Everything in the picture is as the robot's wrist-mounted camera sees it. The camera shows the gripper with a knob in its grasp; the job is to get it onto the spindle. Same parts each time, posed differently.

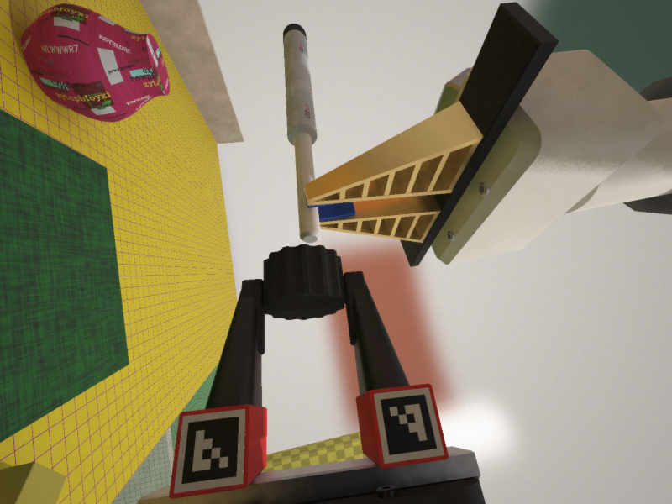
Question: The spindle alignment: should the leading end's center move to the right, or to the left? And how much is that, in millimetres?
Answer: Right, 3.6 mm
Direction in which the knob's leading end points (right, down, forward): [-0.11, -0.87, 0.48]
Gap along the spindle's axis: 10.3 mm

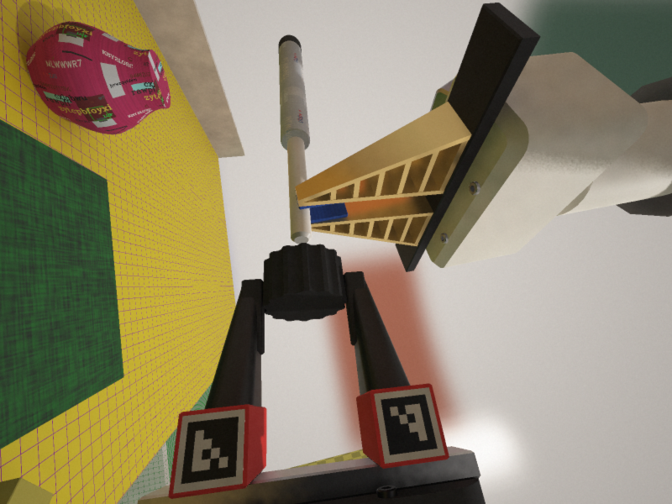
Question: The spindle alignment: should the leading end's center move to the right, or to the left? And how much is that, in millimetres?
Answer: 0.0 mm
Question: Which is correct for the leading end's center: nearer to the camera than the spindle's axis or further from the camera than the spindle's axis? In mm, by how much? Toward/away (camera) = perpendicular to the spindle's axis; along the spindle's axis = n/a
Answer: Further, 1.3 mm
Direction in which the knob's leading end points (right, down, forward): [-0.11, -0.85, 0.52]
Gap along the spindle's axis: 9.9 mm

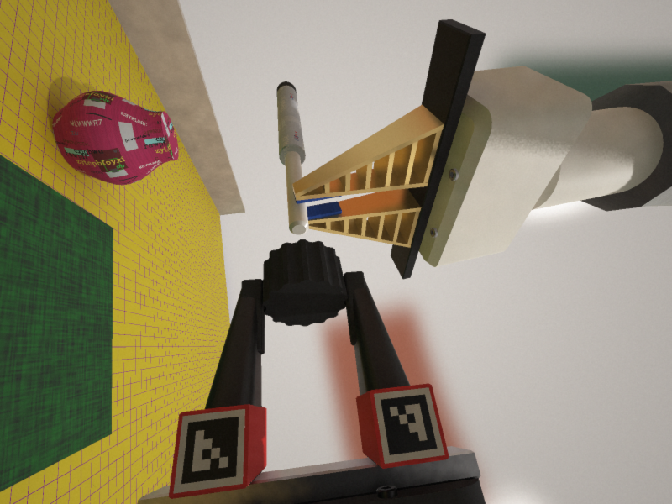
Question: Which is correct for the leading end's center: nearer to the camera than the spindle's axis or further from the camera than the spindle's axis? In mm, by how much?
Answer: Further, 1.4 mm
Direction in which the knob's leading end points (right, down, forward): [-0.14, -0.73, 0.67]
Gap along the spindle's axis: 18.8 mm
